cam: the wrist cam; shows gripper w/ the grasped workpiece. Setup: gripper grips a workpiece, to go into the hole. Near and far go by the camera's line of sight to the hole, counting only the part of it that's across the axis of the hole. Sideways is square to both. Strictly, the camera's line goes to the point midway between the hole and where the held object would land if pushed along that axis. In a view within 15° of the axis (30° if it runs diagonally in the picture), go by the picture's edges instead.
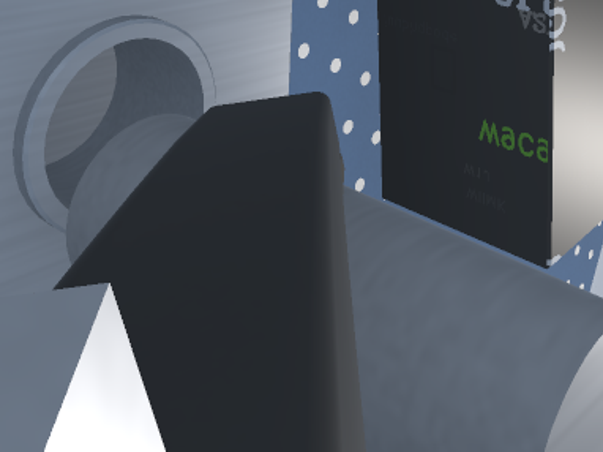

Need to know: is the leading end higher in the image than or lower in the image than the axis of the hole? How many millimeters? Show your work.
Leading end at (149, 203), hole at (130, 128)
Gap along the axis ≈ 3.8 mm
Pushed straight in, it lands at (128, 191)
Its miss has a component of 56.7 px toward the bottom of the picture
Scale that way ≈ 9.9 px/mm
Offset = 56.7 / 9.9 = 5.7 mm
Answer: 5.7 mm lower

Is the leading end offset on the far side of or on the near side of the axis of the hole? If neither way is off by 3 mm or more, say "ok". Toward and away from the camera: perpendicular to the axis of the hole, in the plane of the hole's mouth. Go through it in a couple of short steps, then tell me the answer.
Leading end at (149, 203), hole at (130, 128)
Gap along the axis ≈ 3.8 mm
Pushed straight in, it lands at (128, 191)
Its miss has a component of 30.6 px to the far side
Scale that way ≈ 7.07 px/mm
Offset = 30.6 / 7.07 = 4.3 mm
Answer: Far side

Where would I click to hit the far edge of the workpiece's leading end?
(205, 230)

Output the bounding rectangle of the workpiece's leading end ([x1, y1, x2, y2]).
[66, 114, 220, 295]

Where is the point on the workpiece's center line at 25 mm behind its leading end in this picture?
(312, 295)

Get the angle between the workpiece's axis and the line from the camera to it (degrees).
42

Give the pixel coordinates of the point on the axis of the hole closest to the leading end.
(150, 138)

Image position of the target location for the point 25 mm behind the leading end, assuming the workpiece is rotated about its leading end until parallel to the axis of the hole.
(312, 295)
